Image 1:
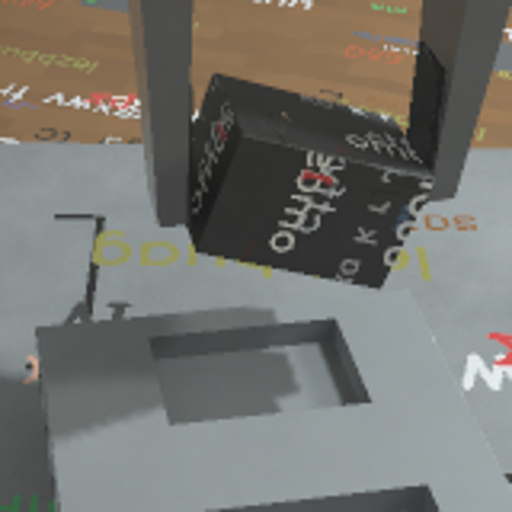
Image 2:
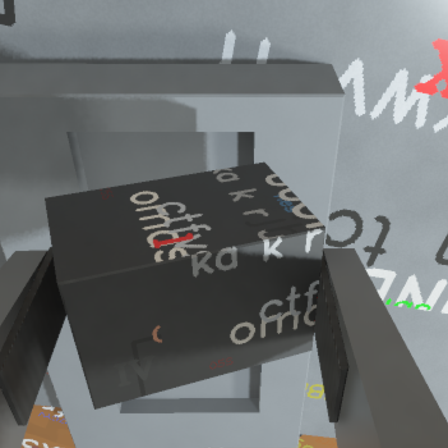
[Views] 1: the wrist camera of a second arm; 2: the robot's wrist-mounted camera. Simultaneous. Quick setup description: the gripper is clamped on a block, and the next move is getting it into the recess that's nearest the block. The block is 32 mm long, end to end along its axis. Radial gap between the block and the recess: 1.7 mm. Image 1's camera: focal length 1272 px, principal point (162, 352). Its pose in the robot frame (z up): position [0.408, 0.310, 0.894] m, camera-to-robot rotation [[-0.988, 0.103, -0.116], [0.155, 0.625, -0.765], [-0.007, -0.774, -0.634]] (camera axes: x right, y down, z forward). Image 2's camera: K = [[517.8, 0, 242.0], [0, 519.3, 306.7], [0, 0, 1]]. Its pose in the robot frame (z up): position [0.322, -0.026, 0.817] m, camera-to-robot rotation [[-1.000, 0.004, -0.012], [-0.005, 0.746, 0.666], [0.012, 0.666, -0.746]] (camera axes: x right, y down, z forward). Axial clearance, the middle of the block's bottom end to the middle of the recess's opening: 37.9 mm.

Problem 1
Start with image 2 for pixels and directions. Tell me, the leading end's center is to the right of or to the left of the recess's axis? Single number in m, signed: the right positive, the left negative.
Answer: 0.003
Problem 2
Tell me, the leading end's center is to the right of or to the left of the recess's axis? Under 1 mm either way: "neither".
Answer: Right
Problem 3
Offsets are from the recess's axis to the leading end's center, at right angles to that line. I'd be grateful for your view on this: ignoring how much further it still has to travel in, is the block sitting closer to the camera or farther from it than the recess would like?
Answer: closer
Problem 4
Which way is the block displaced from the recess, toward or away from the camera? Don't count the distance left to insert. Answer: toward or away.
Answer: toward
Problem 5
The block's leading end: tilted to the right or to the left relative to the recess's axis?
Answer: Left
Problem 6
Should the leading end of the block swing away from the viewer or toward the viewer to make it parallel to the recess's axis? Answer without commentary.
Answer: Toward
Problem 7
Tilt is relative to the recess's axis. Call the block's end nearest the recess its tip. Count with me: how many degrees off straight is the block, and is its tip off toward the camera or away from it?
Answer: 7 degrees, away from the camera.
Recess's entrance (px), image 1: (256, 369)
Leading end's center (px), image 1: (274, 236)
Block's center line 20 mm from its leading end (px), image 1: (303, 169)
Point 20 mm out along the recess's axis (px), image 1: (259, 310)
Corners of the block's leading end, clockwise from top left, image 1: (171, 184), (344, 221), (380, 290), (195, 253)
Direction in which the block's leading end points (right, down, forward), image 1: [-0.32, 0.79, 0.53]
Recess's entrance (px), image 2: (166, 189)
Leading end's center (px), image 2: (167, 240)
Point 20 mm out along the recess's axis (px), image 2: (159, 224)
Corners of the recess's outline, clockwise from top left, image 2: (66, 131), (254, 131), (252, 238), (90, 239)
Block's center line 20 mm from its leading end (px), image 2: (189, 287)
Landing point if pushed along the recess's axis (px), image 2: (179, 168)
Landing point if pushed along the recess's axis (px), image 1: (267, 351)
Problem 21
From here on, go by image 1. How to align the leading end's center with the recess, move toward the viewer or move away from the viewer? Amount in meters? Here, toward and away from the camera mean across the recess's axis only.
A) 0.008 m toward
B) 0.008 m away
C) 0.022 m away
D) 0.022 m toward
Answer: A
